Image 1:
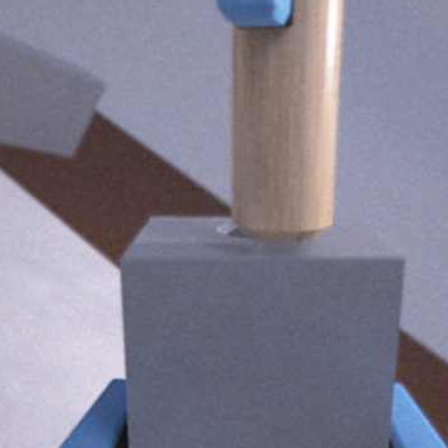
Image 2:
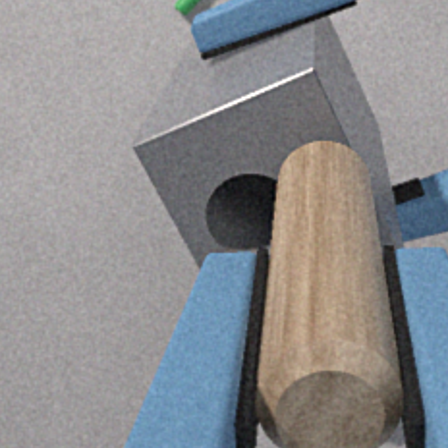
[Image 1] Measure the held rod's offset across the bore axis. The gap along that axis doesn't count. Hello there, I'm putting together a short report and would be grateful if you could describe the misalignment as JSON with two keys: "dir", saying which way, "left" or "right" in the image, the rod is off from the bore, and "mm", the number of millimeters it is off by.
{"dir": "right", "mm": 3}
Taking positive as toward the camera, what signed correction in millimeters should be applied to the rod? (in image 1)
-14 mm
